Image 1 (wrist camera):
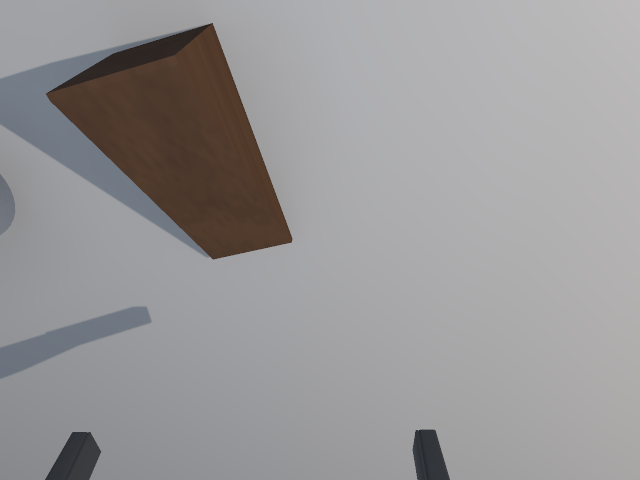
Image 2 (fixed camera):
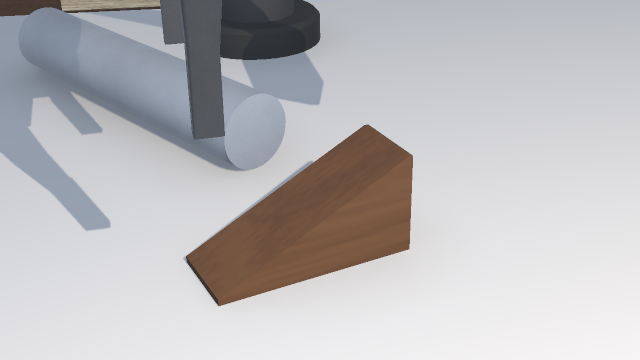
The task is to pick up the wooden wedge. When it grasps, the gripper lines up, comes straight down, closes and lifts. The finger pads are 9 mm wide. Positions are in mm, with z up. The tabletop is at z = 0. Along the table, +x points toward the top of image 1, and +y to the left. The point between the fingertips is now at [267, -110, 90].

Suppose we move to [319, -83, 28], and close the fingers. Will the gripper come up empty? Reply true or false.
false
